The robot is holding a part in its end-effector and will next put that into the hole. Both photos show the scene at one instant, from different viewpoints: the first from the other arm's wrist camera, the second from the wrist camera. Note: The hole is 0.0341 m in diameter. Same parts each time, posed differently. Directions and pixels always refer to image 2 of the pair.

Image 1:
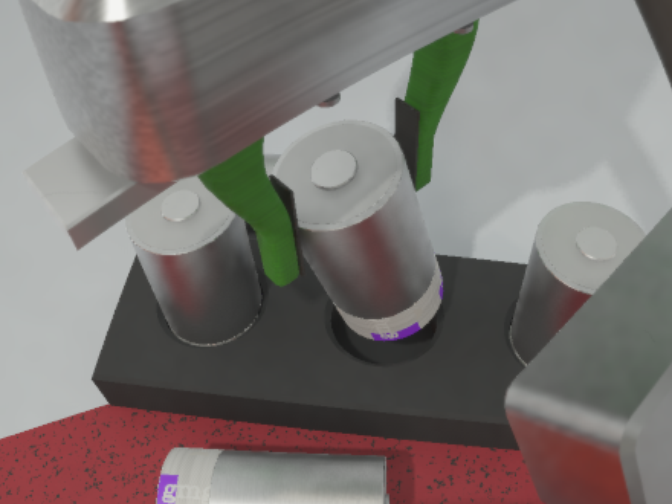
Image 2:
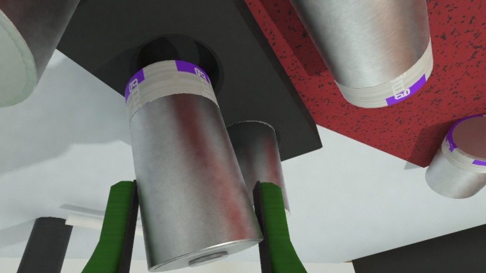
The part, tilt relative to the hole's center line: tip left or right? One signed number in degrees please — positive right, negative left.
-14

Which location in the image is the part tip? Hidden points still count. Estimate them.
[169, 94]

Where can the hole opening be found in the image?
[177, 77]

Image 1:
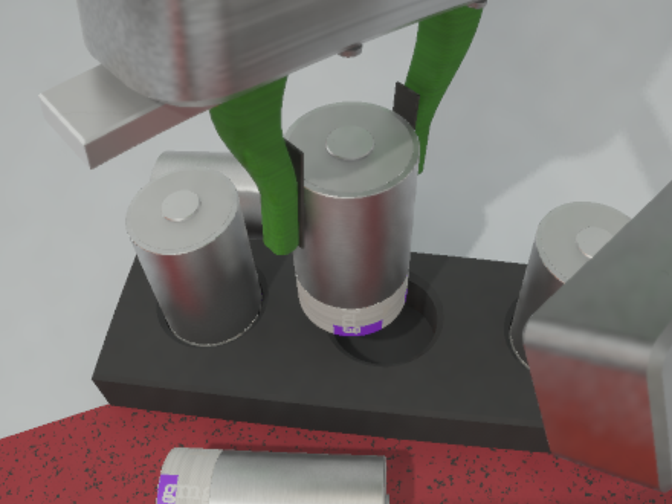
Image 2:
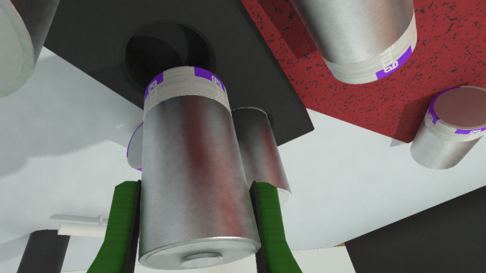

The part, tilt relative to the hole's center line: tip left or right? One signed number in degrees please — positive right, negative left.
0

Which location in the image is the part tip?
[186, 100]

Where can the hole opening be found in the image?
[169, 67]

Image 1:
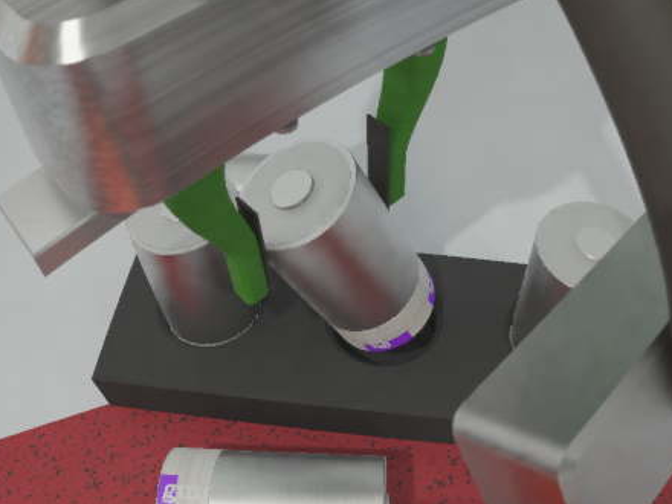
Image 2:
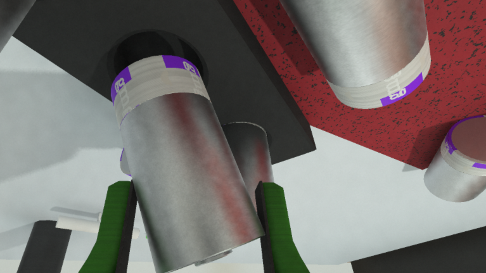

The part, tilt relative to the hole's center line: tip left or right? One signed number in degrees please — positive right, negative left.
-21

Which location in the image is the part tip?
[157, 89]

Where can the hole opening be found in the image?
[159, 76]

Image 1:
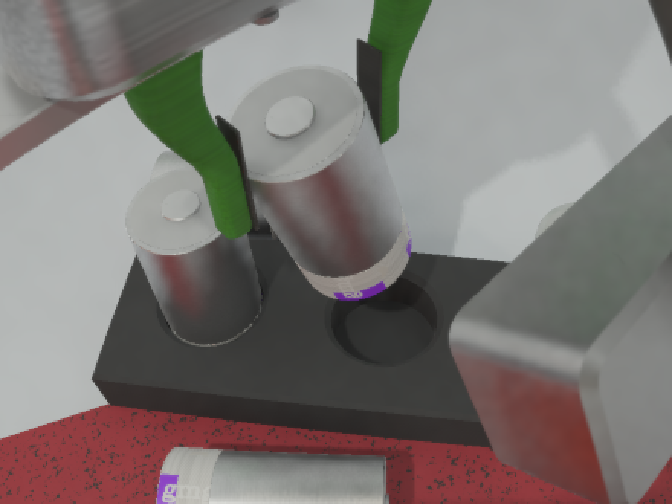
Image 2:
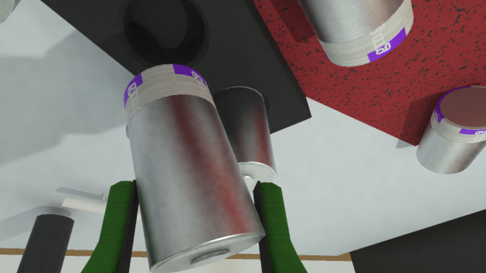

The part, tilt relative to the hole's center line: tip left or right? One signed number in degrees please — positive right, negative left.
-15

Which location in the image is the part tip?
[167, 98]

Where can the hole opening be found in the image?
[164, 36]

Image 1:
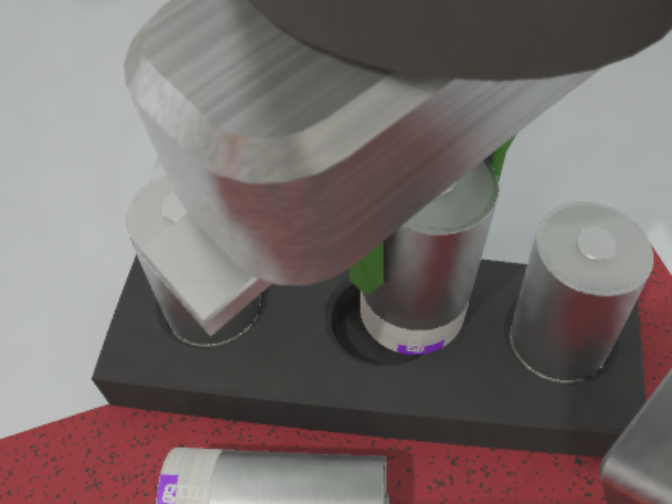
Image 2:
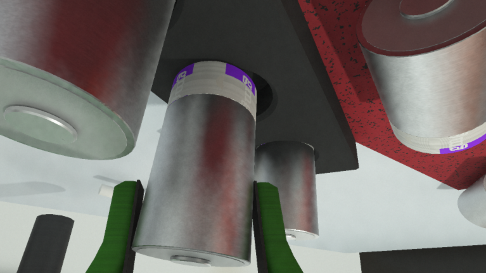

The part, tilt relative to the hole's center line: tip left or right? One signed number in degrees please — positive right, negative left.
0

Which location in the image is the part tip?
[214, 94]

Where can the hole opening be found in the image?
[231, 101]
